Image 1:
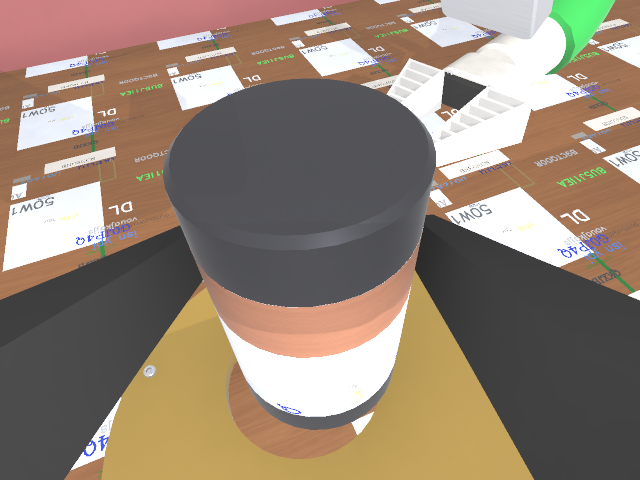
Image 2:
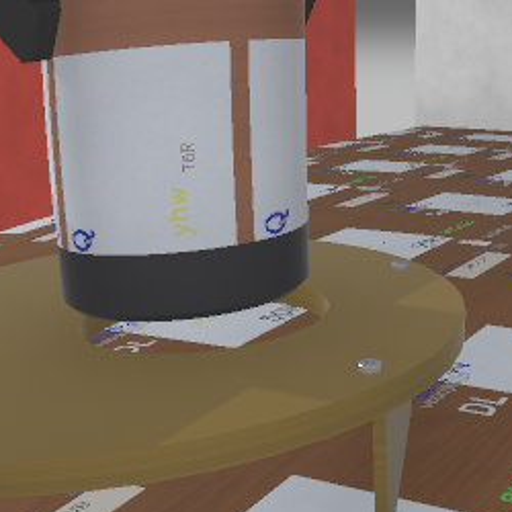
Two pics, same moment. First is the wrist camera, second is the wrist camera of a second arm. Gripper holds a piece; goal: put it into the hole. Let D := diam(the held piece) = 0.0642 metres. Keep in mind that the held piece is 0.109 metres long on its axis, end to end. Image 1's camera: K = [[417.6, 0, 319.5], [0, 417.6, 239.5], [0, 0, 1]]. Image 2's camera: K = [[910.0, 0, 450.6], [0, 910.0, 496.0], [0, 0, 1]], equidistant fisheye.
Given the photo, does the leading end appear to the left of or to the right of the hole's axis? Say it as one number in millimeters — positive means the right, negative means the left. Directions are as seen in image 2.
-4.0
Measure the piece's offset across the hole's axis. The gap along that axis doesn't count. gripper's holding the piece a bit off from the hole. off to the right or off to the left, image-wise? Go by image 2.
to the left
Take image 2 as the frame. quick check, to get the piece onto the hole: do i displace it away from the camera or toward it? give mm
away from the camera, 7.9 mm
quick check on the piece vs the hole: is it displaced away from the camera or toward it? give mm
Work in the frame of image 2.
toward the camera, 7.9 mm
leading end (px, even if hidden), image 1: (318, 353)
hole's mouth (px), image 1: (303, 374)
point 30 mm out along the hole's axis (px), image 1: (297, 341)
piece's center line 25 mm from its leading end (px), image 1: (315, 323)
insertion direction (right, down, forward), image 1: [0.04, 0.66, 0.75]
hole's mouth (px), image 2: (203, 311)
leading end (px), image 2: (186, 286)
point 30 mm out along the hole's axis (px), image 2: (195, 202)
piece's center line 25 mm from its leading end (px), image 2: (179, 191)
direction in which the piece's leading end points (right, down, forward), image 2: [-0.02, 0.88, 0.48]
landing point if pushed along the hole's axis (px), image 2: (189, 321)
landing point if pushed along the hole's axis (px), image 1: (319, 362)
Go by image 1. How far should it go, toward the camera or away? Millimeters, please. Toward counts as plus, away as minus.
+4.1 mm
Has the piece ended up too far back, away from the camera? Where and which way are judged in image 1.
Yes
